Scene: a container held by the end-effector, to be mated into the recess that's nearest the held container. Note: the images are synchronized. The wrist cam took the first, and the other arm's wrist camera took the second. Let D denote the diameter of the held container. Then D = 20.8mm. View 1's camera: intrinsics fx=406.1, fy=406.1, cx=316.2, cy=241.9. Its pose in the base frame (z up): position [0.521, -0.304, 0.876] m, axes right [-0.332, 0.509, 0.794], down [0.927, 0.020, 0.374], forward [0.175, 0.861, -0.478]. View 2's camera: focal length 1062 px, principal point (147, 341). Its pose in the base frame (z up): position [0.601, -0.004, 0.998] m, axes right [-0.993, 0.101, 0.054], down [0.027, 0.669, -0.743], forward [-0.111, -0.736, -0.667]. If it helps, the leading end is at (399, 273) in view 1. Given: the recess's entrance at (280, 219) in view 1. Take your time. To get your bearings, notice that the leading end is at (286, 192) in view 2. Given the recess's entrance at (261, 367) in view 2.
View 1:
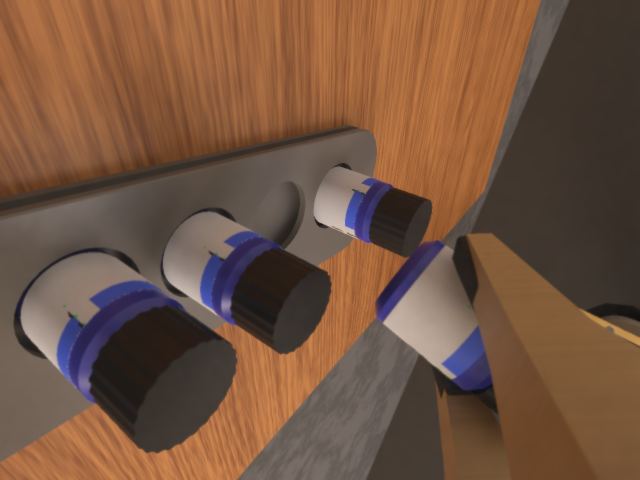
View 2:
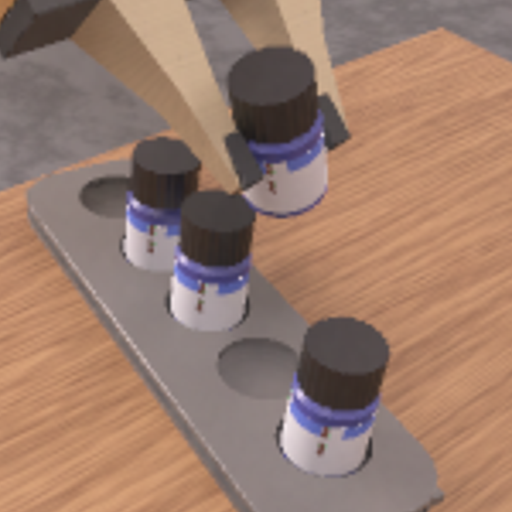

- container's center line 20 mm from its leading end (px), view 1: (479, 335)
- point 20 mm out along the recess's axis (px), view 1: (334, 244)
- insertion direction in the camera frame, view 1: [-0.79, -0.37, 0.48]
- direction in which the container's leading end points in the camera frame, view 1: [-0.75, -0.61, 0.26]
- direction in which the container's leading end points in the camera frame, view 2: [0.20, 0.58, 0.79]
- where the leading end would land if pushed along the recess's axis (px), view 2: (263, 327)
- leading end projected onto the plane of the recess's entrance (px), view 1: (248, 203)
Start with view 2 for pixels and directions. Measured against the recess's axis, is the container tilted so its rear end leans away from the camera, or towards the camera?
towards
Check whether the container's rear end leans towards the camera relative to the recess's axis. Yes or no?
yes
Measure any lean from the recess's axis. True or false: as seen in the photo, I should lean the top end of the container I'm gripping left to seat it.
False
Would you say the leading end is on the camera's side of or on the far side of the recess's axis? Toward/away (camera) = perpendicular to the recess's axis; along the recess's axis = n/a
far side
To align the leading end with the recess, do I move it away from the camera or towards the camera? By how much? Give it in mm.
towards, 16.5 mm
